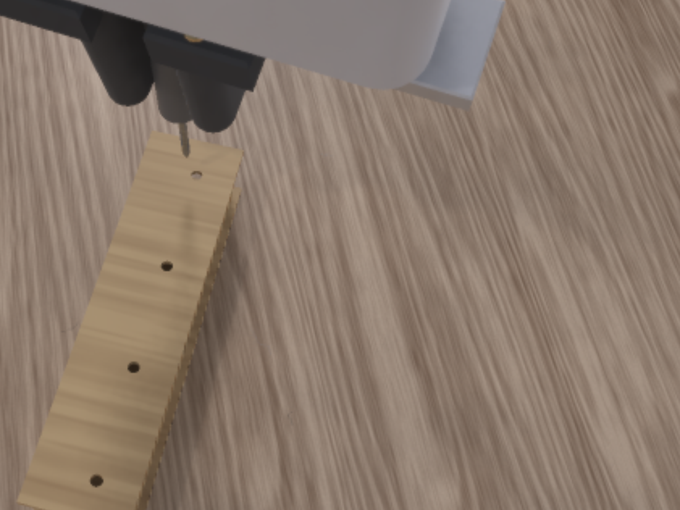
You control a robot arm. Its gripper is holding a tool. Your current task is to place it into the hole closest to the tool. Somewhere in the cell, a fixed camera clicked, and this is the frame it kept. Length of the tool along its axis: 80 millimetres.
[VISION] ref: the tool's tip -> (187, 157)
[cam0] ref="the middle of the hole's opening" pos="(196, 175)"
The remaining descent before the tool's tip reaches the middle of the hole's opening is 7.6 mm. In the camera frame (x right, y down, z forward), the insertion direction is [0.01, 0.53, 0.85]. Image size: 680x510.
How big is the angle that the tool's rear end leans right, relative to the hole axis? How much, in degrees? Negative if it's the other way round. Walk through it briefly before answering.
Tip at (187, 157)
30 mm back along its center line: (179, 103)
If it were straight, that would be at (186, 88)
The difference has a component of 6.2 px left
At about 3.96 px/mm, that's 6.2 / 3.96 = 1.6 mm
Its rear end leans asin(1.6 / 30) = 3° that way, so its tip points right
Final answer: -3
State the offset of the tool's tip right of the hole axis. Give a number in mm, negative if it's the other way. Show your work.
Tip at (187, 157), hole at (196, 175)
Gap along the axis ≈ 7.6 mm
Pushed straight in, it lands at (187, 173)
Its miss has a component of 9.5 px left
Scale that way ≈ 3.54 px/mm
Offset = 9.5 / 3.54 = 2.7 mm
Final answer: -2.7
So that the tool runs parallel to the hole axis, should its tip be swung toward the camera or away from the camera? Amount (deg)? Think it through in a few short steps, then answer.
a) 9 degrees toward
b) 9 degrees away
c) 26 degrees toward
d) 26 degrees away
If it were straight, the tool would be seen about 36° from end-on
It's seen about 27° from end-on
Its rear end leans 36 - 27 = 9° toward the camera, so its tip points away from the camera
Final answer: a
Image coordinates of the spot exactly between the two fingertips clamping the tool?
(176, 85)
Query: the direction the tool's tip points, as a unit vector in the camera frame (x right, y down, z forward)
[0.06, 0.39, 0.92]
